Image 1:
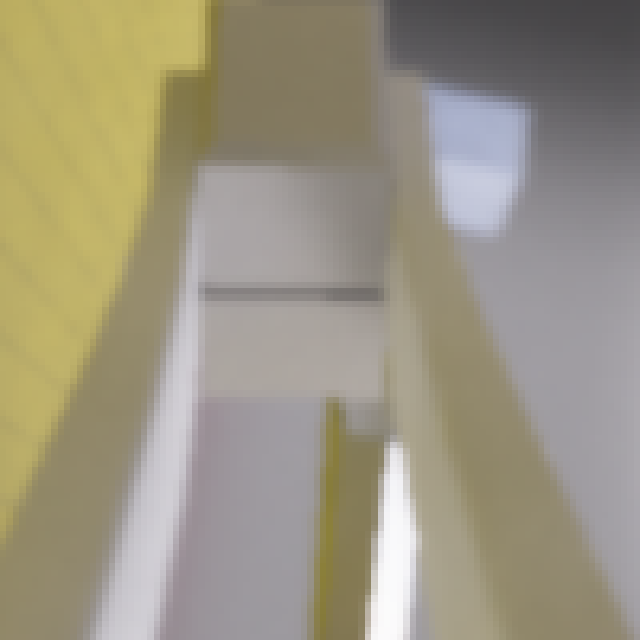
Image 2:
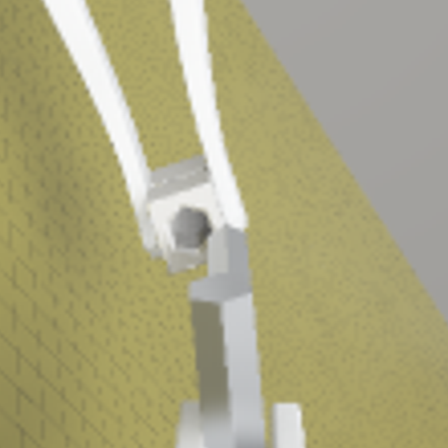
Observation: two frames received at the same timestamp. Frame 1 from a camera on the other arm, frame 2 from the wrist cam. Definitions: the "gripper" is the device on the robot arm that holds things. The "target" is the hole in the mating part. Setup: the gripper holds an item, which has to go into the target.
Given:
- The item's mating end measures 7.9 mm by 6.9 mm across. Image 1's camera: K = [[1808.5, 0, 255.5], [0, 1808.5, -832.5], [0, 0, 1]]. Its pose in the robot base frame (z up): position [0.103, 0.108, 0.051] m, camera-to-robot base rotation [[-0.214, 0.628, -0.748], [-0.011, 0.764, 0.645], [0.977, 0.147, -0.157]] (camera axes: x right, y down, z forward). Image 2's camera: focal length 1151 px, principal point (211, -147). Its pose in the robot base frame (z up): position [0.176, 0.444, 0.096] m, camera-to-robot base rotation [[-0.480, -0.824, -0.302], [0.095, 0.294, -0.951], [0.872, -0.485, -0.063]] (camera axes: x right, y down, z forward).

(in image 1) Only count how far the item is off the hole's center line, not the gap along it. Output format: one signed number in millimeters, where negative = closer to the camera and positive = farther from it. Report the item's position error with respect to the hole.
2
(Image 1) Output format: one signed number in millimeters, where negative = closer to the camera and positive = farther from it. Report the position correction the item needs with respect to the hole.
-2
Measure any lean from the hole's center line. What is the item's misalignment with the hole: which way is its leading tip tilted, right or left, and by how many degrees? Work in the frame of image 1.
Right, 2 degrees
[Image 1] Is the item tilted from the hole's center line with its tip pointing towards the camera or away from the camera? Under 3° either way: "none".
Towards
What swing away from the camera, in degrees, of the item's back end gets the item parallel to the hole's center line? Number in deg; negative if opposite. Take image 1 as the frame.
-4
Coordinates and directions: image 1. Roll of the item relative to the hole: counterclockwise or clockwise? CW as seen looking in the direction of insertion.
Clockwise
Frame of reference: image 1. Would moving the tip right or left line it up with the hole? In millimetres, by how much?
Left, 7 mm
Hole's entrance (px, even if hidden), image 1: (291, 304)
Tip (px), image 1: (377, 389)
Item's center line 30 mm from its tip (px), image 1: (357, 603)
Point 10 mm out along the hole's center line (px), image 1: (290, 394)
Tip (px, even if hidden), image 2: (227, 244)
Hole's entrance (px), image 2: (189, 229)
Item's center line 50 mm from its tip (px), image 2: (235, 394)
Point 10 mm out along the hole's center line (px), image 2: (189, 247)
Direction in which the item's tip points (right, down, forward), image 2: [-0.01, -0.07, 1.00]
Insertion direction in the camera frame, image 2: [-0.01, 0.01, 1.00]
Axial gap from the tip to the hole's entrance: 11 mm
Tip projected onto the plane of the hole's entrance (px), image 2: (226, 224)
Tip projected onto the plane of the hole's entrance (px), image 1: (381, 290)
